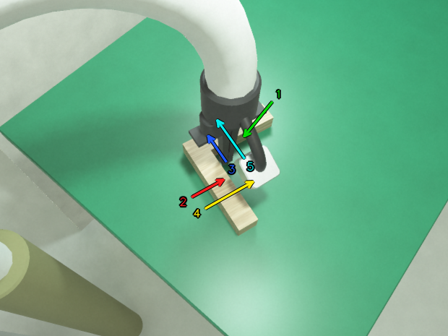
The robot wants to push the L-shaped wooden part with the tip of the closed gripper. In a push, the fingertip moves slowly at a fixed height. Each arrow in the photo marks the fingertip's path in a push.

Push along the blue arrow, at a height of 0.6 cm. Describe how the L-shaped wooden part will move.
It slides along with almost no turn.

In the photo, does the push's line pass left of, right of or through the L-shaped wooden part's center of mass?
Through it

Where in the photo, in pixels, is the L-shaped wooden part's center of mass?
(226, 160)

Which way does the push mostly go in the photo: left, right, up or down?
up
